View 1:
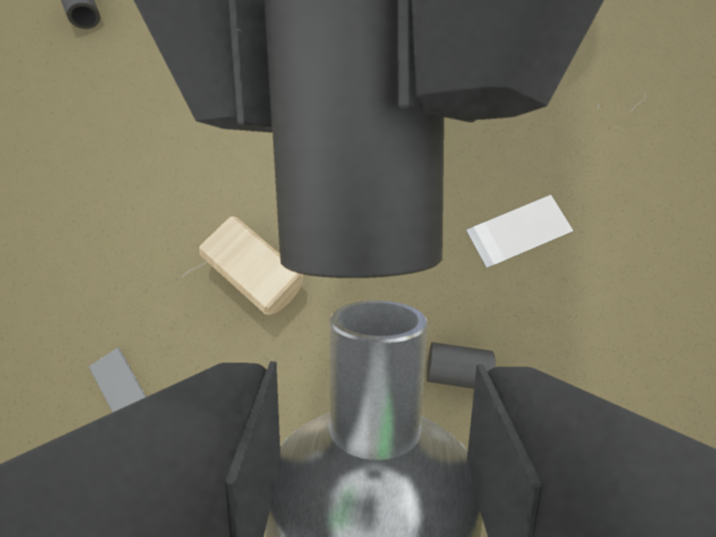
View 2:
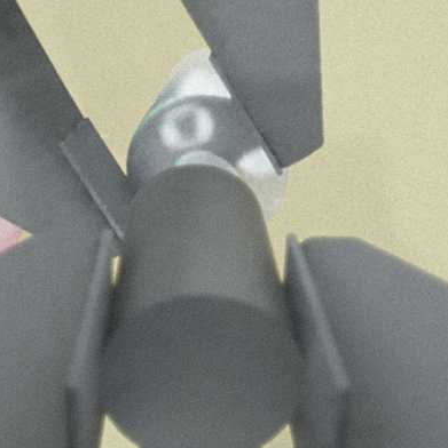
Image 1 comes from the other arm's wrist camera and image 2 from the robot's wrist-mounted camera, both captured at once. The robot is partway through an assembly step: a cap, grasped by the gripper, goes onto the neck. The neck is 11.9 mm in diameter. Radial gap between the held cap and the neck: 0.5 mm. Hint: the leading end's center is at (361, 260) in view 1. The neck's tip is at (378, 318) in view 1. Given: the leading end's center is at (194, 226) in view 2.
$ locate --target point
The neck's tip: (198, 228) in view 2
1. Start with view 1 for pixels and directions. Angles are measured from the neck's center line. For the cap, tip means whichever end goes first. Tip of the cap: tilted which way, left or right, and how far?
2° to the right

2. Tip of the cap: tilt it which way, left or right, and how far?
2° to the left

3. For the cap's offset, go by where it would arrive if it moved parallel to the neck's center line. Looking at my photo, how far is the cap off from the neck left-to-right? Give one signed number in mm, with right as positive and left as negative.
-2.1 mm

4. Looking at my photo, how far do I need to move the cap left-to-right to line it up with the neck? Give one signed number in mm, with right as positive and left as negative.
+2.1 mm

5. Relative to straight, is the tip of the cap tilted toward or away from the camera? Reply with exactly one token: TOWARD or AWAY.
TOWARD

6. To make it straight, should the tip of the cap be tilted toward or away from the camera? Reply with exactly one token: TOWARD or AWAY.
AWAY

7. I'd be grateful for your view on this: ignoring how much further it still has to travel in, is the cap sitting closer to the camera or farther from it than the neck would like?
closer

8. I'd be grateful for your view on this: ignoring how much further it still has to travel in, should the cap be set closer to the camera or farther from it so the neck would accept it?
farther

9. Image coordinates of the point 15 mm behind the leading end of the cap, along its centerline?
(358, 115)

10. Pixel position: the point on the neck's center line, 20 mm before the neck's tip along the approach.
(383, 147)

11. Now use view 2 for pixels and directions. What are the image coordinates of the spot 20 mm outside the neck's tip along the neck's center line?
(186, 308)

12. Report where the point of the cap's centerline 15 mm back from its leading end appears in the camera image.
(197, 299)

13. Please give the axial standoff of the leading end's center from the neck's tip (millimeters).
8.3

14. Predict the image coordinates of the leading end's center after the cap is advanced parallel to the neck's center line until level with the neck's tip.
(199, 200)

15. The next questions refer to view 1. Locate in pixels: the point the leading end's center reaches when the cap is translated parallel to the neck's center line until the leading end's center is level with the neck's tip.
(360, 330)
